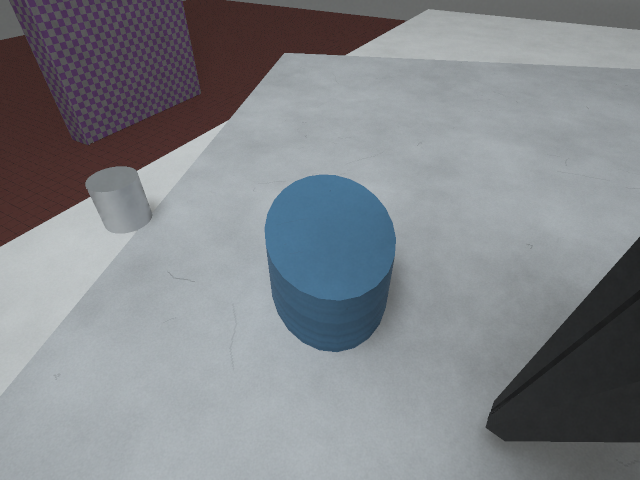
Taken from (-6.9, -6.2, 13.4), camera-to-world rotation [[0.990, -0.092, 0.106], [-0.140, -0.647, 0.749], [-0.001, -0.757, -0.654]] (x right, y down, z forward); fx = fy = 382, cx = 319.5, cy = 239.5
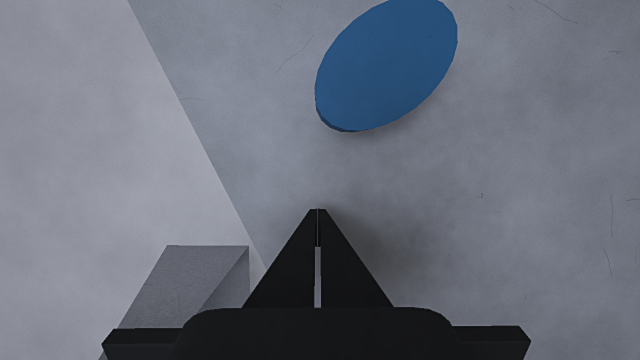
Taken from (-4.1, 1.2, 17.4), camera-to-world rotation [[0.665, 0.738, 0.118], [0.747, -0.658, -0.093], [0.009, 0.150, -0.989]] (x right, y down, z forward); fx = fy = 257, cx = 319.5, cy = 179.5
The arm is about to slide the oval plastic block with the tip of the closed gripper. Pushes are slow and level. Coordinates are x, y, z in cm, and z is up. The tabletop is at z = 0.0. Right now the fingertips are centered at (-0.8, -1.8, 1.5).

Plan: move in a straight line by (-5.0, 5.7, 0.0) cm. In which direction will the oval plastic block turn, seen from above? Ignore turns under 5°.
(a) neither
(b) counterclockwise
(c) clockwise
c

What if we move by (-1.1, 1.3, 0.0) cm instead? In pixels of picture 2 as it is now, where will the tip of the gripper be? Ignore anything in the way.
(320, 186)

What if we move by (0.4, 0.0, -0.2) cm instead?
(322, 216)
